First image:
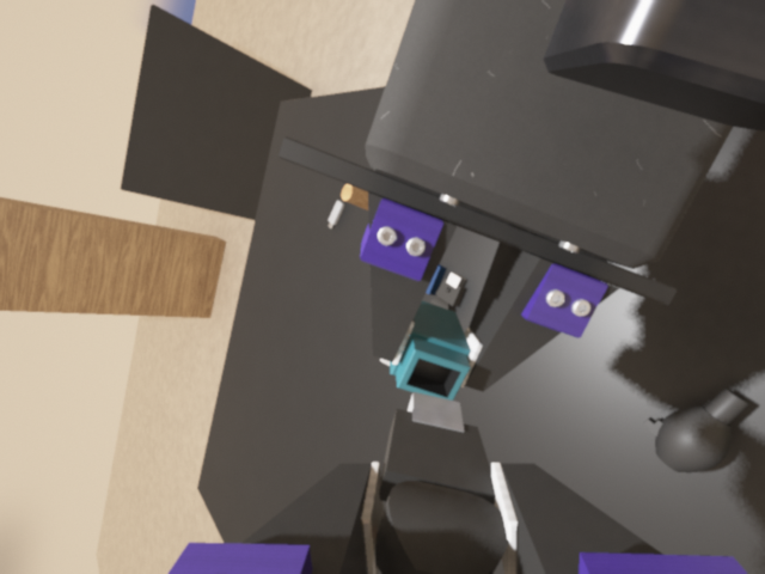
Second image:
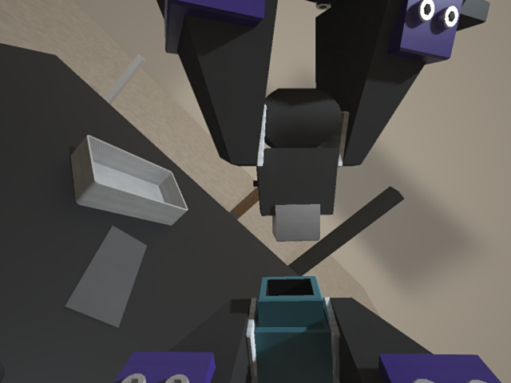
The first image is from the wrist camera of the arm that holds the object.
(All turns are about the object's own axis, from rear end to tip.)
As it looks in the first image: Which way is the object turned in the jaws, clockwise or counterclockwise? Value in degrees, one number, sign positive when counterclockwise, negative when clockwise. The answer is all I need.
-17
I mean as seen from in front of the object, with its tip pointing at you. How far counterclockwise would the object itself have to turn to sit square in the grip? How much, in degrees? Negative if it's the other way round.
-17
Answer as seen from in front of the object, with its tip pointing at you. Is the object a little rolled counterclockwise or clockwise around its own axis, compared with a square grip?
counterclockwise
